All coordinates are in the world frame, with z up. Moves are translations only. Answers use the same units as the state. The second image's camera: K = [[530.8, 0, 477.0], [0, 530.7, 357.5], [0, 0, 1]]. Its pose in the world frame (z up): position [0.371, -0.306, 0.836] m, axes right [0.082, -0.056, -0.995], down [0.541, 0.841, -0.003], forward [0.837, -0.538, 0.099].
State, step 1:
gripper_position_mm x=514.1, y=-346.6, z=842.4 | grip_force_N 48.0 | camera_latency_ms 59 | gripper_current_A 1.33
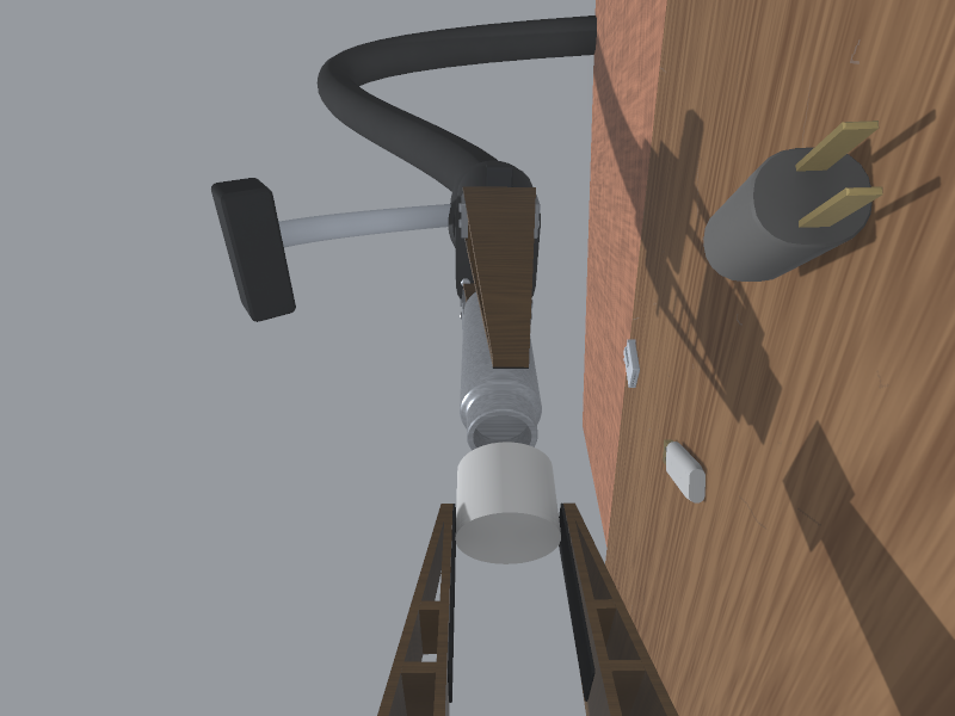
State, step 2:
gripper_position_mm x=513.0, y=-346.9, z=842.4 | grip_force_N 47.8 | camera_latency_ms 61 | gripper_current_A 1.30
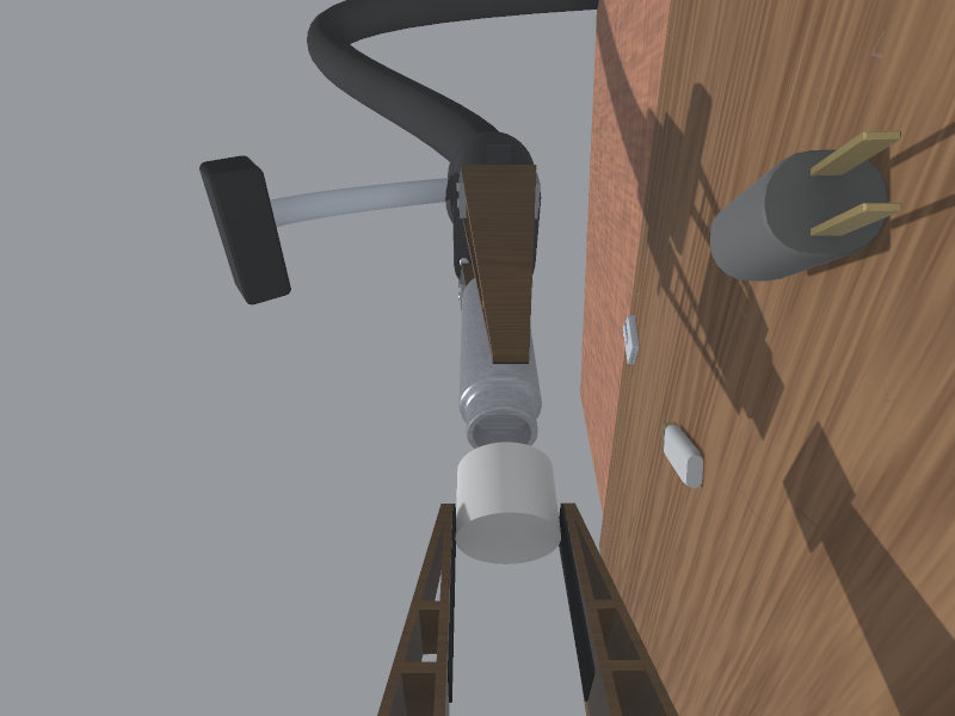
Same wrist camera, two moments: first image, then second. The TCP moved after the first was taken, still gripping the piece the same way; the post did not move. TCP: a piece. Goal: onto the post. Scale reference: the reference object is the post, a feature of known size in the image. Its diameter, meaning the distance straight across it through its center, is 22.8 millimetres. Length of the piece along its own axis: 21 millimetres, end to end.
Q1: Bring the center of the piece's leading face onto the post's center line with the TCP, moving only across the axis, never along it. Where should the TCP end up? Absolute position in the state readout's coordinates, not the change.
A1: x=515.6, y=-346.0, z=842.6
